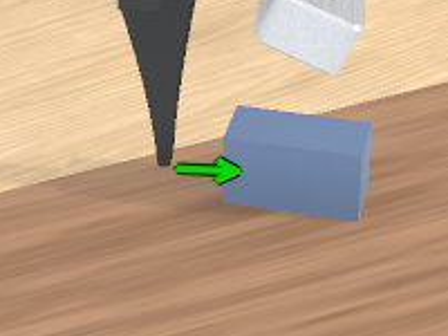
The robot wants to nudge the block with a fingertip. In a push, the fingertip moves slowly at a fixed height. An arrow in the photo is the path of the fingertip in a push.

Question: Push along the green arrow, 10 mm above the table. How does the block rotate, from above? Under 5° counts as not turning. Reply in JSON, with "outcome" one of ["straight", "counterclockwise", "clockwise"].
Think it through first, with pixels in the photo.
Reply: The push goes from [178, 168] to [236, 171].
In the photo, it goes mostly right.
The center of mass is at [297, 162]. Projected to the push's height, it's at [296, 174].
The push's line passes through the center of mass.
Pushing right, through the center of mass, slides it with almost no turn.
Answer: {"outcome": "straight"}
